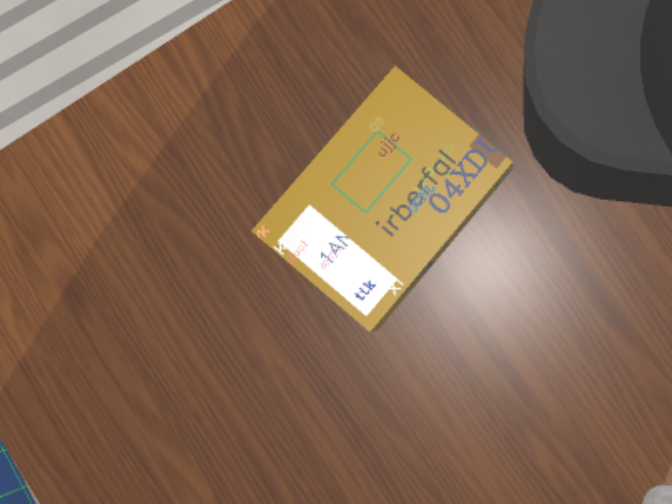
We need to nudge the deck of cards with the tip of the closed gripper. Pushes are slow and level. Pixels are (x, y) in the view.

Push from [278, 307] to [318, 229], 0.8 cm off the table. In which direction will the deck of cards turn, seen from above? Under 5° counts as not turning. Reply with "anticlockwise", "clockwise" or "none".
clockwise
